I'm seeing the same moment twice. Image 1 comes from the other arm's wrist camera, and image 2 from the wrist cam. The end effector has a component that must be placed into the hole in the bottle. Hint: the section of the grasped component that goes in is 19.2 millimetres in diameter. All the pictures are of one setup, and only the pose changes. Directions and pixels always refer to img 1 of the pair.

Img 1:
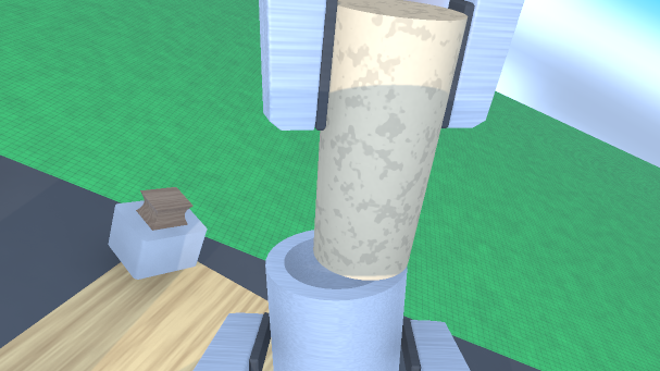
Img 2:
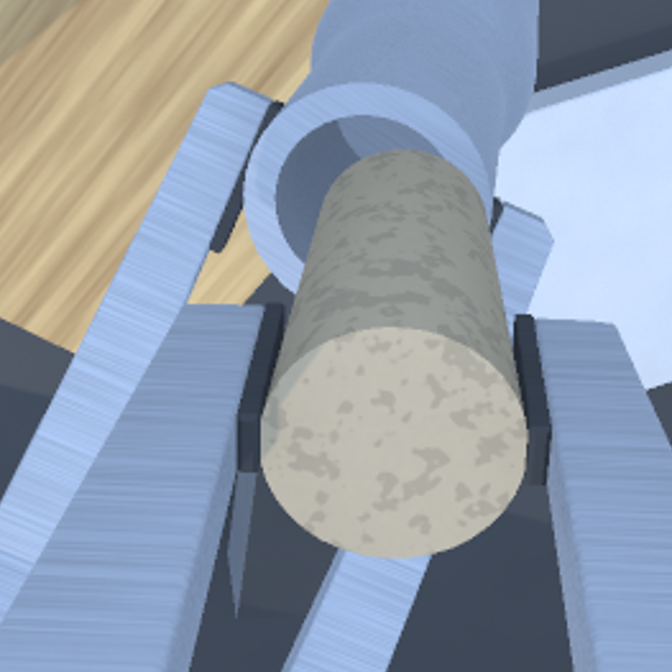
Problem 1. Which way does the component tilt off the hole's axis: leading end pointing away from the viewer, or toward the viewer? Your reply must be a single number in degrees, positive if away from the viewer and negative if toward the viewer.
+1
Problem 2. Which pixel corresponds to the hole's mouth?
[336, 260]
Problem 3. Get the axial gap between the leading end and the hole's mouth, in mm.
1.6

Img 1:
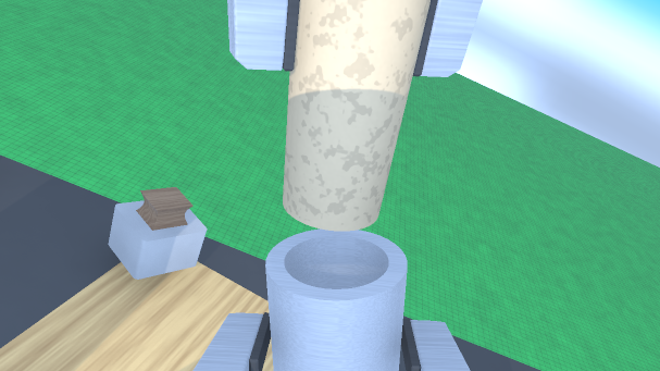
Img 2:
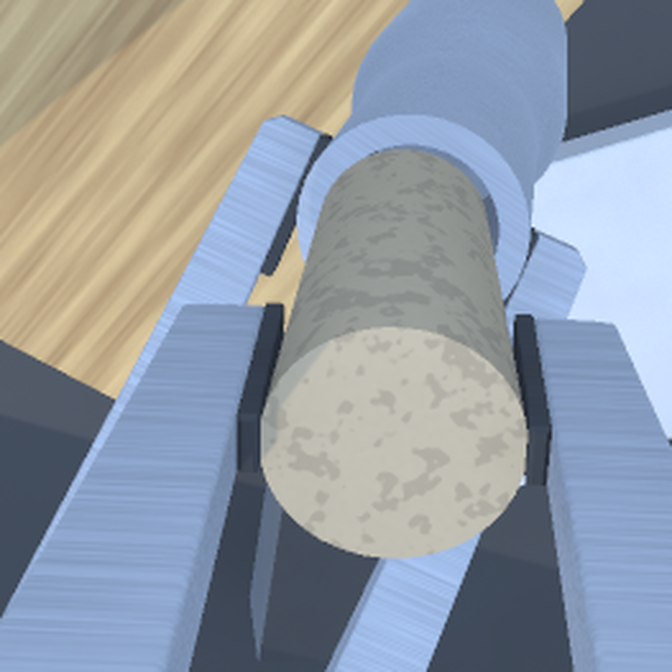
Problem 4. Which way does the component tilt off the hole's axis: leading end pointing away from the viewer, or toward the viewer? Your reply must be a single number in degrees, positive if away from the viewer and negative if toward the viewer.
+3
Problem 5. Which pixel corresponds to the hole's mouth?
[336, 260]
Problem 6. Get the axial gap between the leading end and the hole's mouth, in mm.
9.9

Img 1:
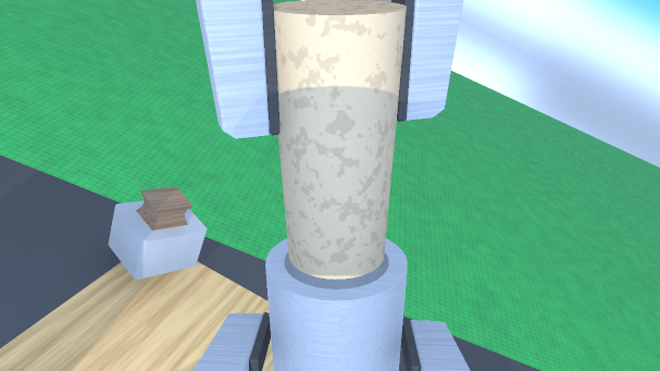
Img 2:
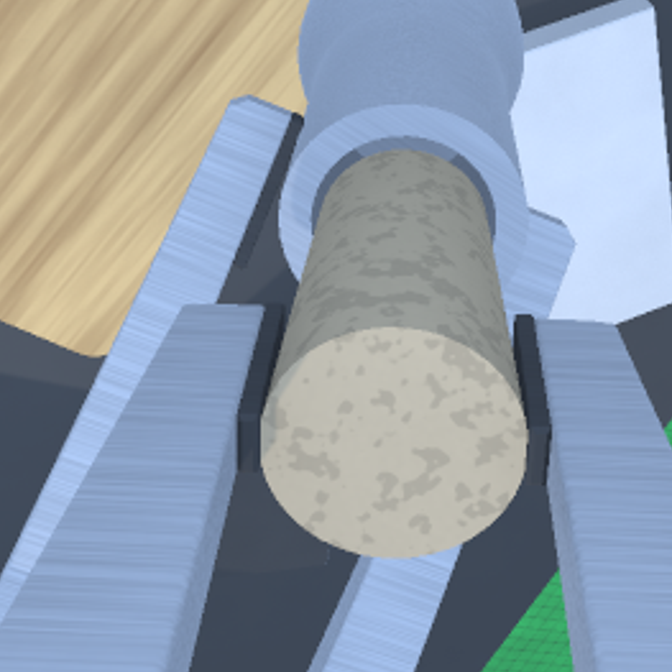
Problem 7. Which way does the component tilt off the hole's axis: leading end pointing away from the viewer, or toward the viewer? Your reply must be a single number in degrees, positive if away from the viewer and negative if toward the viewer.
0
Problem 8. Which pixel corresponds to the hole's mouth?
[336, 260]
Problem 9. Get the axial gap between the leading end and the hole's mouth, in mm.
1.4

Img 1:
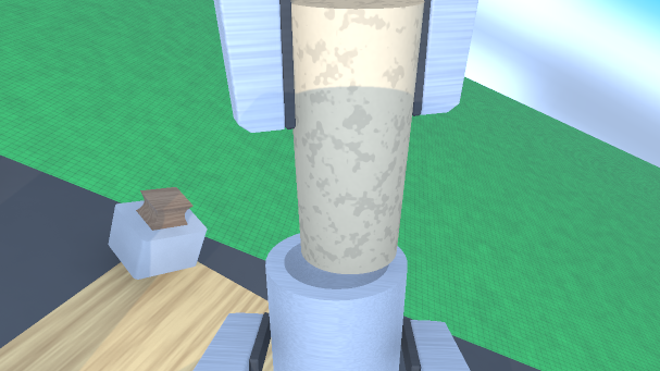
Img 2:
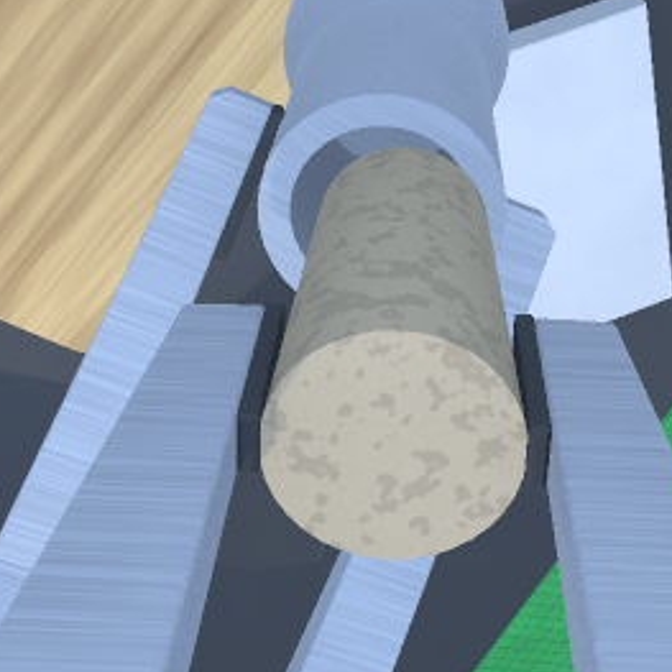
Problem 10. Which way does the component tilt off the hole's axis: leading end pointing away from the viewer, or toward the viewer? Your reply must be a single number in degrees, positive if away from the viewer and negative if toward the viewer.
+1
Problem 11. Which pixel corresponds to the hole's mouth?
[336, 260]
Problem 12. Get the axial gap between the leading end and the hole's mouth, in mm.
2.3
